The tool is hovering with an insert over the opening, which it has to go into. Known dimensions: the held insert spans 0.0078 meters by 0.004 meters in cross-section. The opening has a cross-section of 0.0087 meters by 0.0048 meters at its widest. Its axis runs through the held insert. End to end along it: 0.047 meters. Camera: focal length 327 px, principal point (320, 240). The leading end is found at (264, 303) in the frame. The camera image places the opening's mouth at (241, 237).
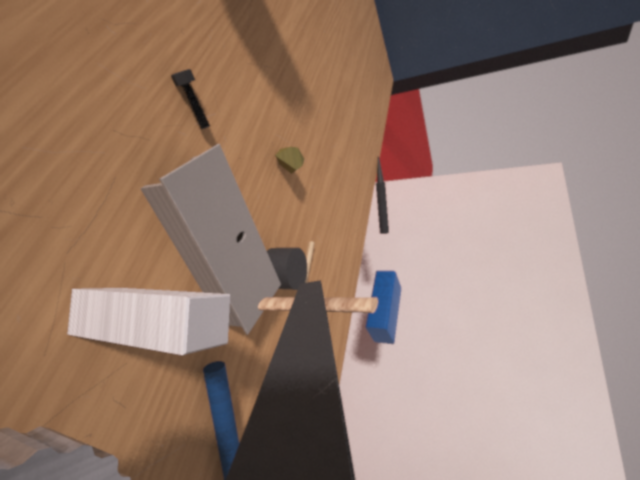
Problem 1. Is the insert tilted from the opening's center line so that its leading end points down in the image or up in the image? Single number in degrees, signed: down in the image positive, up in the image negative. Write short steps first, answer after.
Leading end at (264, 303)
30 mm back along its center line: (330, 304)
If it were straight, that would be at (332, 308)
The difference has a component of 4.5 px up in the image
At about 2.81 px/mm, that's 4.5 / 2.81 = 1.6 mm
Its back end leans asin(1.6 / 30) = 3° that way, so its leading end points down in the image
Answer: +3
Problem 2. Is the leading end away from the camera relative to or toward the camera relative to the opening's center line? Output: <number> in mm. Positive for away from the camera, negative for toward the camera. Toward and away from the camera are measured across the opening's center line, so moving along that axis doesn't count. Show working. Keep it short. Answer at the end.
Leading end at (264, 303), opening at (241, 237)
Gap along the axis ≈ 39.2 mm
Pushed straight in, it lands at (193, 298)
Its miss has a component of 45.3 px toward the camera
Scale that way ≈ 1.43 px/mm
Offset = 45.3 / 1.43 = 31.7 mm
Answer: -31.7
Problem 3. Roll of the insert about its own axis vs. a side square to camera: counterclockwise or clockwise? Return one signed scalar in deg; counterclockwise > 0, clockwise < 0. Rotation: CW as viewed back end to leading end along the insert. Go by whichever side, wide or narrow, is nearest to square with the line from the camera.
+29
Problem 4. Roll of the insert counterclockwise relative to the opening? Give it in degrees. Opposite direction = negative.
-16
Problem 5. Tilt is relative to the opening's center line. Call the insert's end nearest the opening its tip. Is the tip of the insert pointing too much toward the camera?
No
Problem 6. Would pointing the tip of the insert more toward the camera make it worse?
No
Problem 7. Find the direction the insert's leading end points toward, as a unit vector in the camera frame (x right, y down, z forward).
[-0.87, 0.08, 0.48]
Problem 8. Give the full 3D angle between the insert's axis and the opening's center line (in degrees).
4°
